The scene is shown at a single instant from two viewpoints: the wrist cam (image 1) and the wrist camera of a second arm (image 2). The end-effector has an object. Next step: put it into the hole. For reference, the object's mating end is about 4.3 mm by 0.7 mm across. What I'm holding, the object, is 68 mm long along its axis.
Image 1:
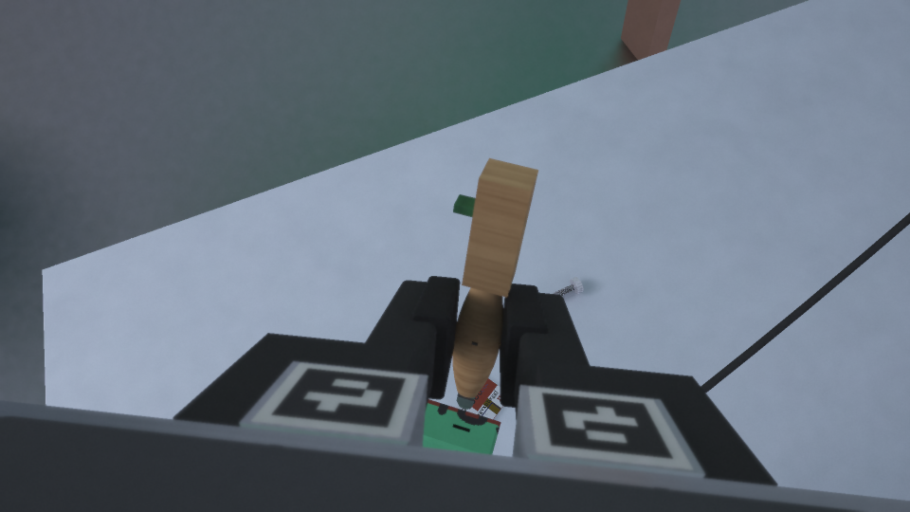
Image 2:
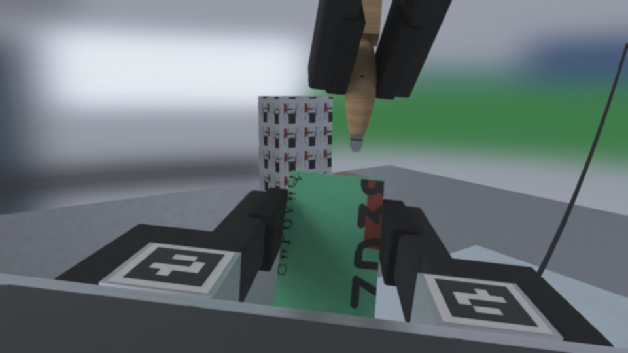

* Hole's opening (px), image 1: (461, 428)
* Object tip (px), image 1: (463, 407)
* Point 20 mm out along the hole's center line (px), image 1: (472, 377)
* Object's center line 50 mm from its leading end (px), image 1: (494, 253)
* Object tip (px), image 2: (355, 152)
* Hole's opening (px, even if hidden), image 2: (353, 180)
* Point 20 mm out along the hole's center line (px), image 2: (358, 125)
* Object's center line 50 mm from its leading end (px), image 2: (366, 22)
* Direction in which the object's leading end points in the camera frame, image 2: [-0.10, 0.97, -0.22]
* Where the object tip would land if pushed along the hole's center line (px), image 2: (352, 179)
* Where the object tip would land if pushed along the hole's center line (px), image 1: (458, 431)
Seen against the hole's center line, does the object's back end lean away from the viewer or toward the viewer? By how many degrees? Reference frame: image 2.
Toward, 1°
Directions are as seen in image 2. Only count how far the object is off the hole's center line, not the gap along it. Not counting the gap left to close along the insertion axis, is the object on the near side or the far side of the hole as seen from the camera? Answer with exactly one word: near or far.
near
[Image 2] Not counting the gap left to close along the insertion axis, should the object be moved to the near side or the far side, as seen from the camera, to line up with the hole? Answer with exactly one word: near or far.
far
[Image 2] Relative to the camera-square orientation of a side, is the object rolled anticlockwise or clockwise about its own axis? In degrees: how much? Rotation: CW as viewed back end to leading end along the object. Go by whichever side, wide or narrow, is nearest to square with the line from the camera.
Unclear from this view: somewhere between 16° clockwise and 21° anticlockwise. I'd look again from closer, or from another side.
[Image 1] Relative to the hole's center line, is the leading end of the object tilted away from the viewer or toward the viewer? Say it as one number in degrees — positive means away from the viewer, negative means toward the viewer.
1
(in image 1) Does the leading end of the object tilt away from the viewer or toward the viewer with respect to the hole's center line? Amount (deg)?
Away, 1°
